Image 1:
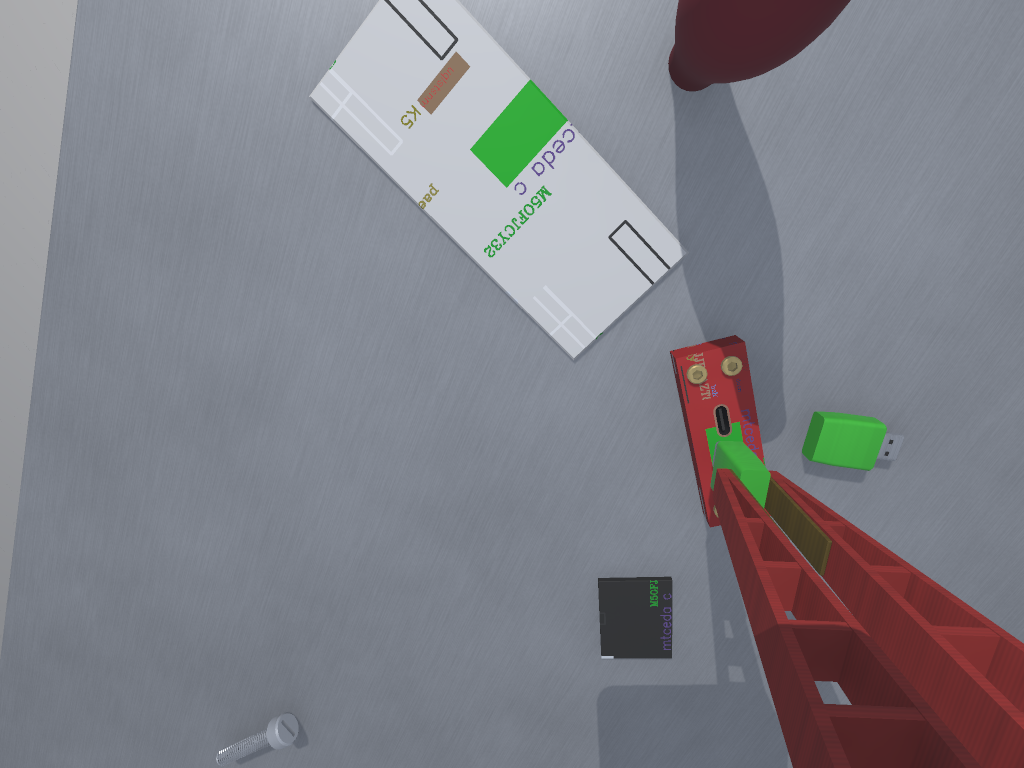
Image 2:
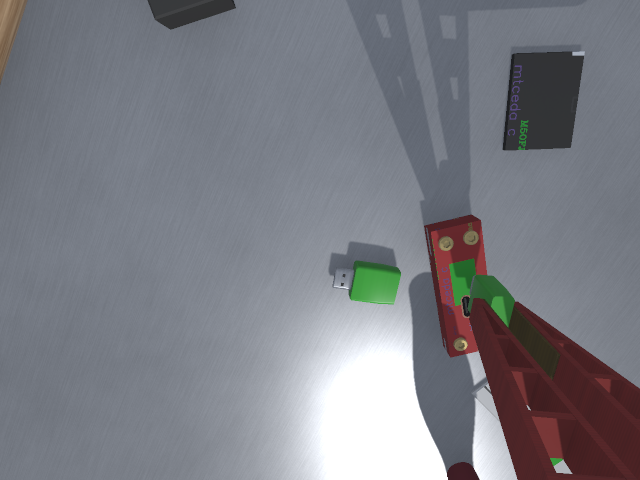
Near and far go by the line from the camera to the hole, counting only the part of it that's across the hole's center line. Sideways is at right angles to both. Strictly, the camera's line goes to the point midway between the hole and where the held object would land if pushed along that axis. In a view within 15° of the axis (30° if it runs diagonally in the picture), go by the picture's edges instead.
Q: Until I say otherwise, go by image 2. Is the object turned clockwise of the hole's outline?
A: Yes.
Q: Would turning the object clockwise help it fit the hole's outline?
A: No.
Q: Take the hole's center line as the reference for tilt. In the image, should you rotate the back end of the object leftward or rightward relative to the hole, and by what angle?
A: Rightward, 3°
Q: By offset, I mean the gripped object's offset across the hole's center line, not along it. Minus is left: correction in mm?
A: -7 mm
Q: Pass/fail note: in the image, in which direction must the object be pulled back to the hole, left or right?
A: Left
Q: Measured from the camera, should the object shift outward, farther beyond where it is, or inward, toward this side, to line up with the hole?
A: Outward
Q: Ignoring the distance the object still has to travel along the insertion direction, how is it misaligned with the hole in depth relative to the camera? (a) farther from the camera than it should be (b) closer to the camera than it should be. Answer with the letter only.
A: b
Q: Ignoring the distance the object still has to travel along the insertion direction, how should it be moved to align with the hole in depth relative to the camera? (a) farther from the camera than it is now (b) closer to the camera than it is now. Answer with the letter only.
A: a
